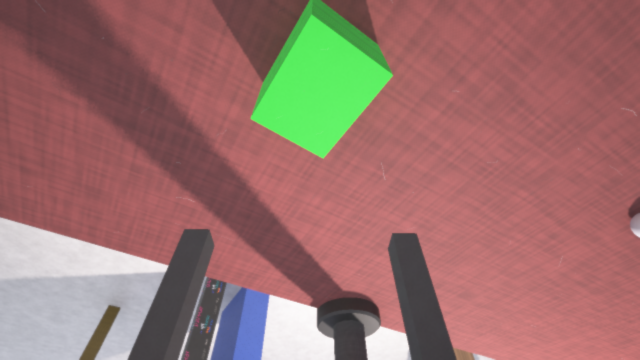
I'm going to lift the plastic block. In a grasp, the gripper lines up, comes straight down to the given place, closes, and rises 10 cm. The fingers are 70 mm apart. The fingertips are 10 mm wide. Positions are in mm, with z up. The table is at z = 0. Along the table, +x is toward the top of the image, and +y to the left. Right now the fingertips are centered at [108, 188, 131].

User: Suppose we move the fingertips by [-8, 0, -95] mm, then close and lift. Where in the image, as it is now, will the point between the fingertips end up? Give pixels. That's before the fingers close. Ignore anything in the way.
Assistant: [308, 130]

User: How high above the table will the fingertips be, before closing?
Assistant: 36 mm

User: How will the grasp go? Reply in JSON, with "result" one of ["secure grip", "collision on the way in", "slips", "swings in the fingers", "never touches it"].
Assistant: {"result": "slips"}
